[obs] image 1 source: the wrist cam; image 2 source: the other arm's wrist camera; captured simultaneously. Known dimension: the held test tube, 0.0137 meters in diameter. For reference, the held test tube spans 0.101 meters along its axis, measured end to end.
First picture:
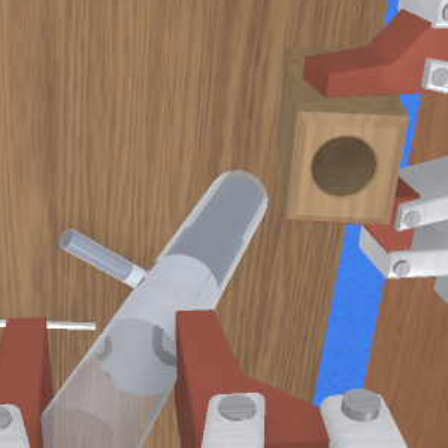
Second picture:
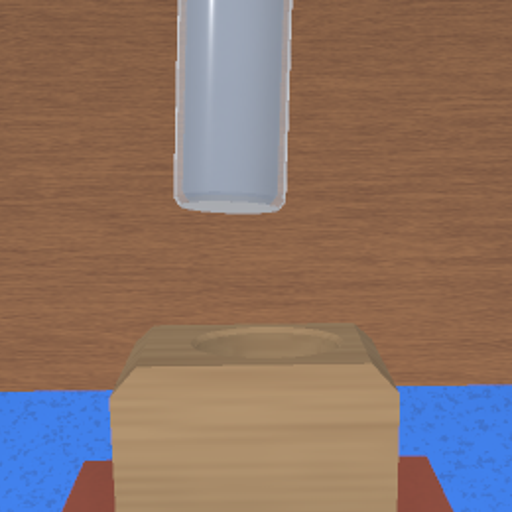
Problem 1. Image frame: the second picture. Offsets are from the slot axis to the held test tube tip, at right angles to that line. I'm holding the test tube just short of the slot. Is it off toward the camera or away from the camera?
It's off away from the camera.
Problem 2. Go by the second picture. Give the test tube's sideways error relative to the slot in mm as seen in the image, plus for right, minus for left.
-4.0 mm
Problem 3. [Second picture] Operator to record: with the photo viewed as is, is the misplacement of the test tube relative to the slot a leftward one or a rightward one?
Leftward
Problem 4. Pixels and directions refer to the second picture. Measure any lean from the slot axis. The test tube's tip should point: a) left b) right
b
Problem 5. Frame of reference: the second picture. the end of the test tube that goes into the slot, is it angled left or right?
left
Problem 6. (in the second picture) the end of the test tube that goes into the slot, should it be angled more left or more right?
right
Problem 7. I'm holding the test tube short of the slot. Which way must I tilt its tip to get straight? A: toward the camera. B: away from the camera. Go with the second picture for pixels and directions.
B
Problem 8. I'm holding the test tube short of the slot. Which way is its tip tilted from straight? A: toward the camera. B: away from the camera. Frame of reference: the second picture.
A
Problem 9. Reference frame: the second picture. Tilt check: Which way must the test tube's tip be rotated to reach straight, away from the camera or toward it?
The tip must be rotated 11.8° away from the camera.
